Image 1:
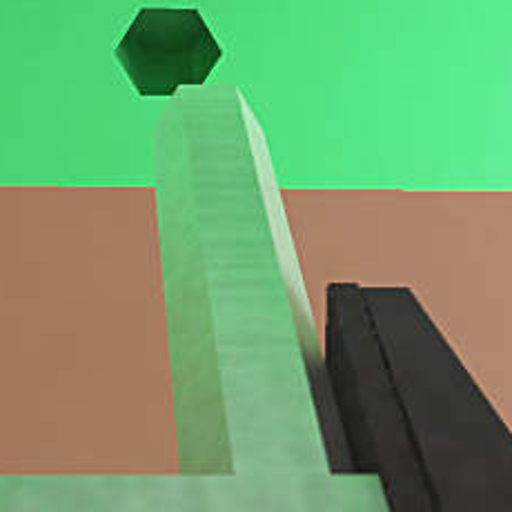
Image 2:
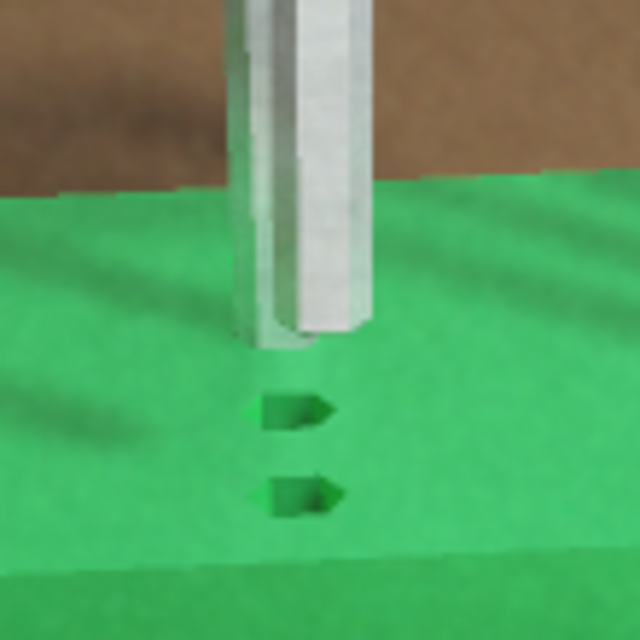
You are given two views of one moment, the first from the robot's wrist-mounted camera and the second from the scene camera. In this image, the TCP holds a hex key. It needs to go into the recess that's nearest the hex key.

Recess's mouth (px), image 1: (168, 52)
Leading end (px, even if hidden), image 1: (206, 129)
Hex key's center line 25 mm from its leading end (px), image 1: (230, 263)
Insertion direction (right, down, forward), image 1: [0.02, -0.31, 0.95]
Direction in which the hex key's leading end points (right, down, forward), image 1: [0.00, -0.21, 0.98]
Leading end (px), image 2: (322, 323)
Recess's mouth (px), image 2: (297, 496)
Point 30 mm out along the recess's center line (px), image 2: (287, 175)
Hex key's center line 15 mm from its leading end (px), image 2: (321, 154)
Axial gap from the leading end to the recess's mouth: 16 mm
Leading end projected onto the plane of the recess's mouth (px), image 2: (327, 493)
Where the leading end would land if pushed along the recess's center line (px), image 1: (200, 48)
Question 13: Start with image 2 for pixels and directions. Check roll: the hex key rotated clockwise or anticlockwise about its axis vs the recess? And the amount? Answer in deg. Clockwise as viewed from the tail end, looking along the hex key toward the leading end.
0°
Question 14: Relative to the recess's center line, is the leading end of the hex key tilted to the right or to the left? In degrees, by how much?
Left, 1°
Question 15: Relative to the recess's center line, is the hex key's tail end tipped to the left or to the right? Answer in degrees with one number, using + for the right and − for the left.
1
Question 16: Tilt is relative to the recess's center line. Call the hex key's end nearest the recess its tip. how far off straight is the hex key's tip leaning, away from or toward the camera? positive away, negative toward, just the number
-5°
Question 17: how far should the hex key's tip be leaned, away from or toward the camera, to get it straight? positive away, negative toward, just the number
+5°
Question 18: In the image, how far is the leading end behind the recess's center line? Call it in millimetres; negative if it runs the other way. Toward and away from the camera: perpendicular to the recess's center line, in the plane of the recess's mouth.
0
